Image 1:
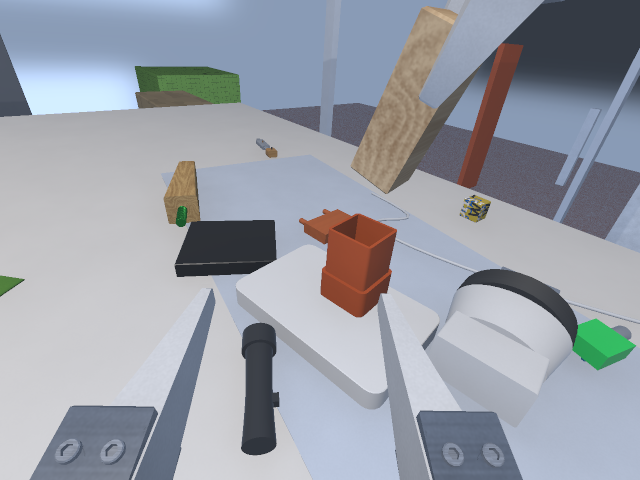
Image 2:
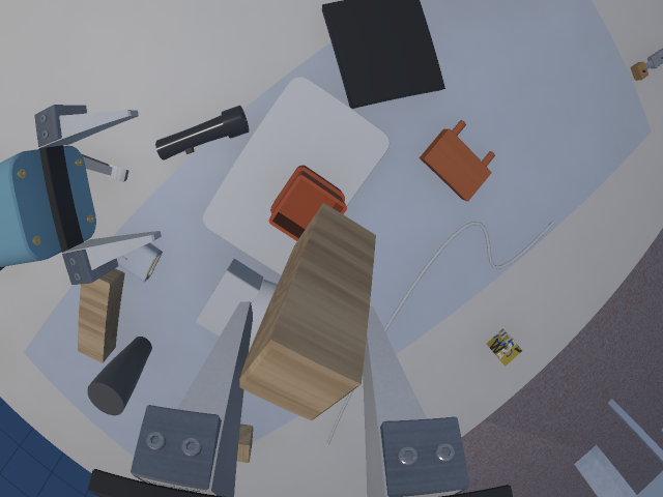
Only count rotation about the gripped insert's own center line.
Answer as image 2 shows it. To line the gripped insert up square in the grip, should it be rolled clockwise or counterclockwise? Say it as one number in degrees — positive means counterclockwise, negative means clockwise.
28

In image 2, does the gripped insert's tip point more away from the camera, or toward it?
Away

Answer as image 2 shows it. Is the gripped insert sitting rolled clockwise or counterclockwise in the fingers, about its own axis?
Clockwise
